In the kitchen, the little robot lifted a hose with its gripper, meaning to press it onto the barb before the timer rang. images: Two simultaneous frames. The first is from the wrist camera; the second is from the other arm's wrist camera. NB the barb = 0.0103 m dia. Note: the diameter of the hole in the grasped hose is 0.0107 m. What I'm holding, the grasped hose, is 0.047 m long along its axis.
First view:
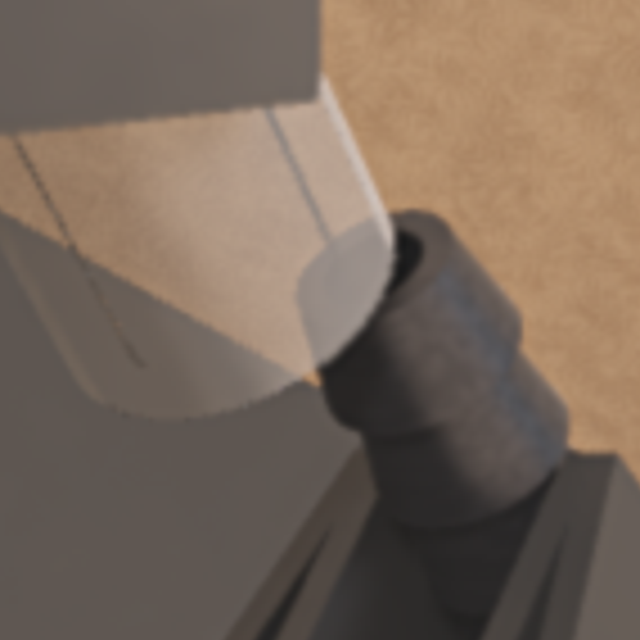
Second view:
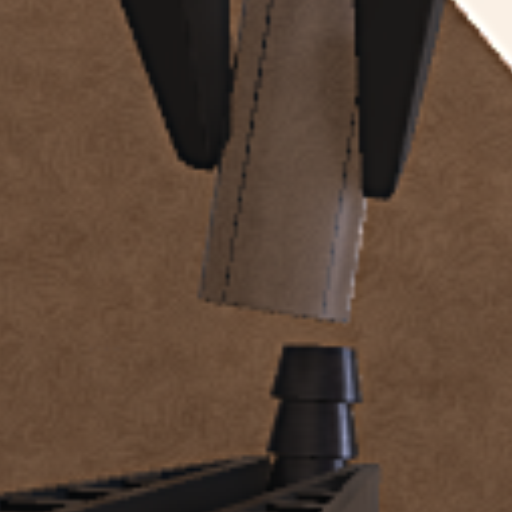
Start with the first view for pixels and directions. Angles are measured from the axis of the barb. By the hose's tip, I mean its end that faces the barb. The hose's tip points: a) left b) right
a
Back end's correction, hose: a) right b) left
b
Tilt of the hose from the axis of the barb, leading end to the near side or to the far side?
Far side
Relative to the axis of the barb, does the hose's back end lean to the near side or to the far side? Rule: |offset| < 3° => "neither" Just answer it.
Near side
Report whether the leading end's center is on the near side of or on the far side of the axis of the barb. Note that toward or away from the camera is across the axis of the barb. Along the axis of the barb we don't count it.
Near side
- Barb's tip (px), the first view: [373, 267]
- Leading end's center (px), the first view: [229, 295]
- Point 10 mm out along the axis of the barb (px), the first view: [285, 101]
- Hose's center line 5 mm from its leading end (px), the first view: [189, 216]
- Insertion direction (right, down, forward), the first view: [0.44, 0.70, 0.56]
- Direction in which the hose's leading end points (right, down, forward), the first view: [0.38, 0.67, 0.63]
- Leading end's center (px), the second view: [273, 312]
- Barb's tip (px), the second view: [320, 346]
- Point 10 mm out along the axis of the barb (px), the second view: [326, 258]
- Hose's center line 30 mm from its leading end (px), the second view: [315, 39]
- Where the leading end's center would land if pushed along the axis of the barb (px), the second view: [271, 341]
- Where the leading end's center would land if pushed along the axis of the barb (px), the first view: [259, 347]
